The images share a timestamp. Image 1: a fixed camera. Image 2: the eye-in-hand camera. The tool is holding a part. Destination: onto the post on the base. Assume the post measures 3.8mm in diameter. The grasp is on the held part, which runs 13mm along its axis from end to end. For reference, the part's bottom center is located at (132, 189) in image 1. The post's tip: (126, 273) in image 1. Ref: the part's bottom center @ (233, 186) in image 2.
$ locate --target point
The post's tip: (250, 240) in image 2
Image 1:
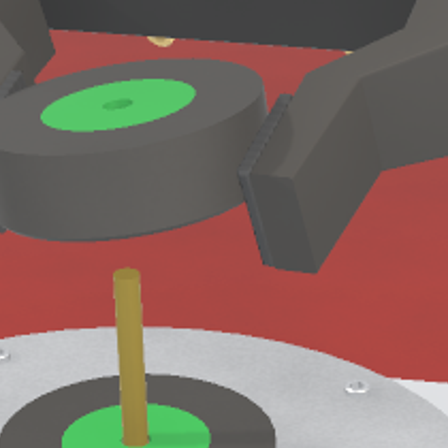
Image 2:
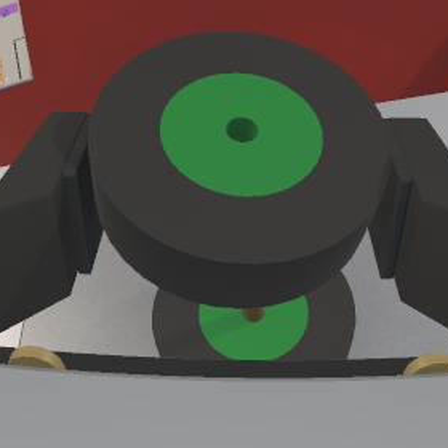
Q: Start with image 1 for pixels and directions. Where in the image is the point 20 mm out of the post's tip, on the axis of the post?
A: (119, 145)

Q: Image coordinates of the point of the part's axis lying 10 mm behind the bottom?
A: (121, 122)

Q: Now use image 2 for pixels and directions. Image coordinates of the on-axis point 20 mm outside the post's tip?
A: (247, 164)

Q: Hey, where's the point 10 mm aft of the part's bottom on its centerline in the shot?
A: (240, 142)

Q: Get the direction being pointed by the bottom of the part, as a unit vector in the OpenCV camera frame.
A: [-0.10, 0.65, 0.76]

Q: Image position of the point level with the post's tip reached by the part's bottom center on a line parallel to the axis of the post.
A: (237, 236)

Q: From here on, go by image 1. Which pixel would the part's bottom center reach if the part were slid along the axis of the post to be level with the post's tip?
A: (137, 278)

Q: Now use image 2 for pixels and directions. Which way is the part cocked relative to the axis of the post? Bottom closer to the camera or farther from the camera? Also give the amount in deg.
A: Farther, 1°

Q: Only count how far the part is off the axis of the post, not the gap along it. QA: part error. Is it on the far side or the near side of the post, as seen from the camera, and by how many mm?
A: Far side, 0.9 mm

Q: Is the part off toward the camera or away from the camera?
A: away from the camera

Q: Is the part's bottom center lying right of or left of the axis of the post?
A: Left

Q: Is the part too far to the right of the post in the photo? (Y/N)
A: N

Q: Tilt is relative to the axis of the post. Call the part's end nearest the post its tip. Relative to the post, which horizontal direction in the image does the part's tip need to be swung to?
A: Right

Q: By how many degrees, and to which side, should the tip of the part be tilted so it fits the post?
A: 8° to the right
